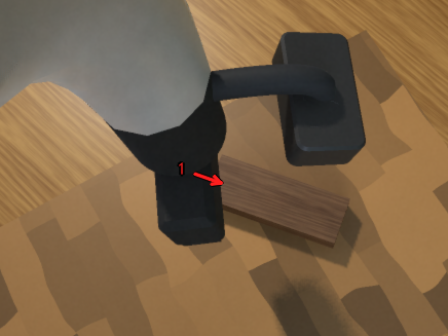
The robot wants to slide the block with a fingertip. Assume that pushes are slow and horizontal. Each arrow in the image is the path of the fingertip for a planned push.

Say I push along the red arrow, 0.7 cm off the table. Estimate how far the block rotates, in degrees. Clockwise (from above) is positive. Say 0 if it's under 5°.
0
